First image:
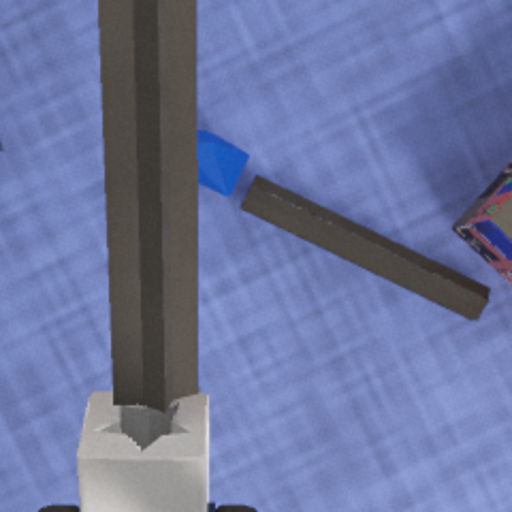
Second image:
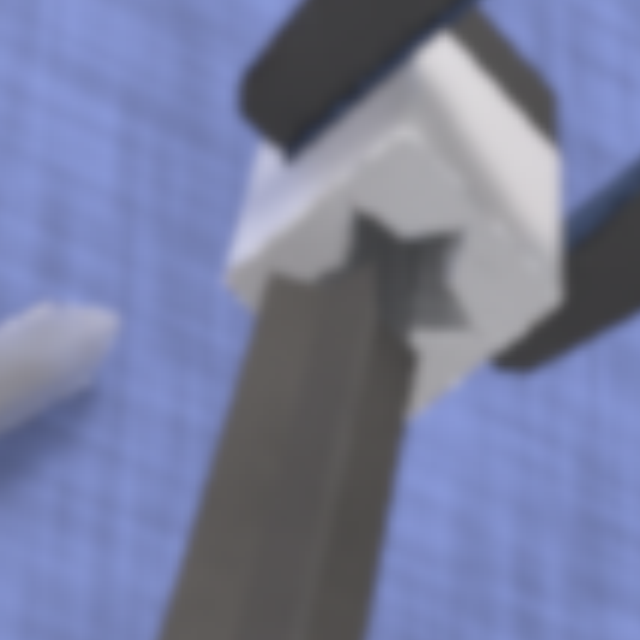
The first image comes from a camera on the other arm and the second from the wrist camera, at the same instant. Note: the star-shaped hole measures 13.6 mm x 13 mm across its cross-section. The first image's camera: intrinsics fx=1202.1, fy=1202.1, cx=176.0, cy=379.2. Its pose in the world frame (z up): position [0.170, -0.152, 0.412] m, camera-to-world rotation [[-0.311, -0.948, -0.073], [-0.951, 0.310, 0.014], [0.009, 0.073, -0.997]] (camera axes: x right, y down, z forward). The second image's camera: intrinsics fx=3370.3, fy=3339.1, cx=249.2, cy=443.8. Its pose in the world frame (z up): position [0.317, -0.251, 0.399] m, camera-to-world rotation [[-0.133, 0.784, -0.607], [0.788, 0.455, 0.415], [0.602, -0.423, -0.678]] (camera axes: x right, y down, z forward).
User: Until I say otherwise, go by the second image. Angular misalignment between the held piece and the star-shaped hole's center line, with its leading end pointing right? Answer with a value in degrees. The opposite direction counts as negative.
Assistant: +2
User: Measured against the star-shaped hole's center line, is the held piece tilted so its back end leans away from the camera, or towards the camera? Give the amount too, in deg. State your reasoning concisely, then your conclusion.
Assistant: If it were straight, the held piece would be seen about 21° from end-on
It's seen about 24° from end-on
Its back end leans 24 - 21 = 3° away from the camera, so its leading end points towards the camera
Final answer: 3° away
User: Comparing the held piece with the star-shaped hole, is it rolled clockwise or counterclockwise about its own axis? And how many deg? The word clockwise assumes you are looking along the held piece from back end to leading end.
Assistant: 19° counterclockwise
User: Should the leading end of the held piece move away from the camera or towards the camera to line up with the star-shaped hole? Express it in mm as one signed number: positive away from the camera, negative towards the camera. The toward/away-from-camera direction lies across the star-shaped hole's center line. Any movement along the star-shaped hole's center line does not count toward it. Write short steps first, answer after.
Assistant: The second image: leading end at (331, 332), star-shaped hole at (391, 288)
The first image: leading end at (152, 393), star-shaped hole at (145, 422)
Let g be the gap along the axis, d the offset away from the second image's camera, and s the offset to the right in the second image
s ≈ -3.9 mm
In the second image it looks 3.8 mm out along the axis: 0.34 g + 0.94 d + 0.02 s = 3.8
In the first image it looks 4.2 mm out along the axis: 0.86 g + 0.41 d - 0.3 s = 4.2
Solving: g = 1.9 mm, d = 3.4 mm
Final answer: -3.4
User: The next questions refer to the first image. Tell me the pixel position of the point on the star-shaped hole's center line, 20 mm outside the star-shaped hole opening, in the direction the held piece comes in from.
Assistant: (143, 296)
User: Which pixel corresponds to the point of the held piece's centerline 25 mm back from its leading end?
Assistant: (148, 231)
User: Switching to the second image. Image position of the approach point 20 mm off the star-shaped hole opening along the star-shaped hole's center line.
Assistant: (379, 385)
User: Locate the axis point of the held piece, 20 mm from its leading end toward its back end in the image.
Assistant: (303, 444)
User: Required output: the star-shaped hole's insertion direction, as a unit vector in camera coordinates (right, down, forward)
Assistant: [0.08, -0.38, 0.92]
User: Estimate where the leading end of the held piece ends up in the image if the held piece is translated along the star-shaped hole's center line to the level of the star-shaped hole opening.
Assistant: (333, 324)
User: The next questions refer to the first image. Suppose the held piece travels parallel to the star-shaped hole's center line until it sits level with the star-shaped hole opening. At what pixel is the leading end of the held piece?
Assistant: (152, 404)
